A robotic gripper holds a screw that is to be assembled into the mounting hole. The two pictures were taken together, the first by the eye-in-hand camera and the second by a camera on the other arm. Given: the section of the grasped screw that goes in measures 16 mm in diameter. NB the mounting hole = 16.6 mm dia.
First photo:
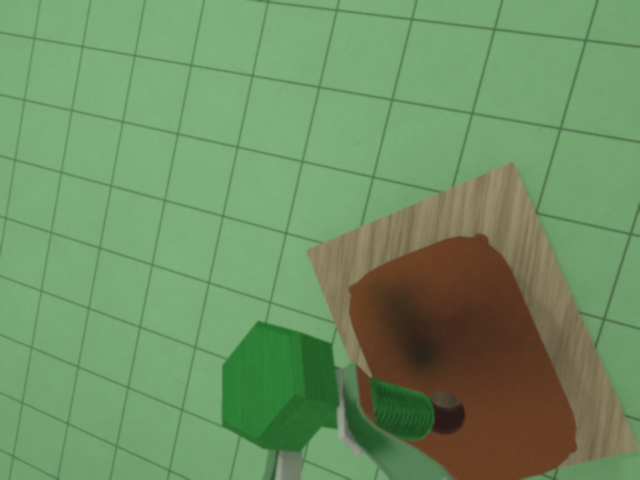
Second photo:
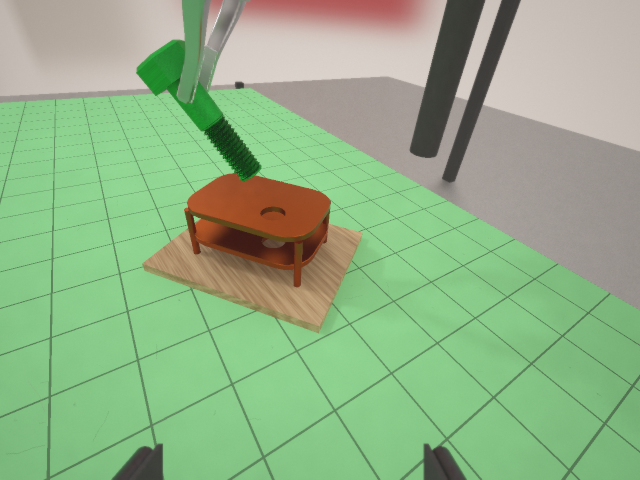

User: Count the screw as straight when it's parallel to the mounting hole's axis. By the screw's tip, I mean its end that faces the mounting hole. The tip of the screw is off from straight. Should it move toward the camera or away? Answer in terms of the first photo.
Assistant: toward
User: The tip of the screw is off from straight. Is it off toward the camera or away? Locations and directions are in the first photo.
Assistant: away
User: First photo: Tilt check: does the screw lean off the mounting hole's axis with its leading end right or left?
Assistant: Right
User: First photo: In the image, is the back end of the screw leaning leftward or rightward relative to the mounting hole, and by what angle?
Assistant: Leftward, 27°
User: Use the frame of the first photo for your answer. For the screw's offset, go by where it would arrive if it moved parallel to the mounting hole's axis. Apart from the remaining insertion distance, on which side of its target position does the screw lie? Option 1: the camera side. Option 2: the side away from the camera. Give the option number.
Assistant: 1
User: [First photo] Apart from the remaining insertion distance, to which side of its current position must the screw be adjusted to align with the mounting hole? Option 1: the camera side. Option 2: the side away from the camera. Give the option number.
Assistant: 2
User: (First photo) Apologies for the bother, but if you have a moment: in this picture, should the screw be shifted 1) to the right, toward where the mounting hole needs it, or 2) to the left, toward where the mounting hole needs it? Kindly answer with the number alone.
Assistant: 1
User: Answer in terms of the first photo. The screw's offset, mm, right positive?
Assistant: -9.7 mm
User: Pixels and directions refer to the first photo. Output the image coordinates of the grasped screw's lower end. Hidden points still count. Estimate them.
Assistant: (413, 415)
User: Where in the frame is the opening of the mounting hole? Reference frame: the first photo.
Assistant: (442, 413)
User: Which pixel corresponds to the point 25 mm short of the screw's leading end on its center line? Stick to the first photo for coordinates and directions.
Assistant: (372, 406)
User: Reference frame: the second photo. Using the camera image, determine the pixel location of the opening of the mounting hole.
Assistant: (273, 213)
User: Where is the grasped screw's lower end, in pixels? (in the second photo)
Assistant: (251, 173)
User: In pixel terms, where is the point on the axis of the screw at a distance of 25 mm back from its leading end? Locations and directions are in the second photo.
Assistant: (224, 138)
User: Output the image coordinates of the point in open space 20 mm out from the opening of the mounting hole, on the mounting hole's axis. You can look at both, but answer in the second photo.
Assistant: (272, 185)
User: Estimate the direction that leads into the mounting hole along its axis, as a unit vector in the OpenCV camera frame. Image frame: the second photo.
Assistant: [-0.07, 0.79, 0.61]
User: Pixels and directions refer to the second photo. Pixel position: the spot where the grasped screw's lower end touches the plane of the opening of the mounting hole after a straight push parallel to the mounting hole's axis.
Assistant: (254, 212)
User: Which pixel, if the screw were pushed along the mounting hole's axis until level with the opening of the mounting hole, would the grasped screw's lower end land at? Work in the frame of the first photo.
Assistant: (420, 387)
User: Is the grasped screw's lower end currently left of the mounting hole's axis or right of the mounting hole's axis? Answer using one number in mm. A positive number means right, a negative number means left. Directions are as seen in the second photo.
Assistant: -12.0
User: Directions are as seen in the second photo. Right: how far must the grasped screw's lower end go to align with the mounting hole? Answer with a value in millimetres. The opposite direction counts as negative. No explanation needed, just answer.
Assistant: 12.0
